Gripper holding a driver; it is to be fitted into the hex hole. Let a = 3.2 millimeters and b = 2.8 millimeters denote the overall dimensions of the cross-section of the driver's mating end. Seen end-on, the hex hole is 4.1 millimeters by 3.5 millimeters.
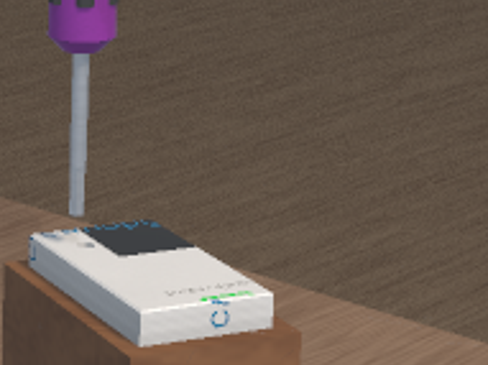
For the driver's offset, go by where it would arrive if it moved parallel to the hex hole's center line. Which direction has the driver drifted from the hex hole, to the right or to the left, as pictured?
It has drifted to the left.
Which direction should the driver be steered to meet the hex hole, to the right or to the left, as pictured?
It should be steered to the right.
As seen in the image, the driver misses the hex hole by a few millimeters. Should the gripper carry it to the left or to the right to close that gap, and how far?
To the right, 2.0 mm
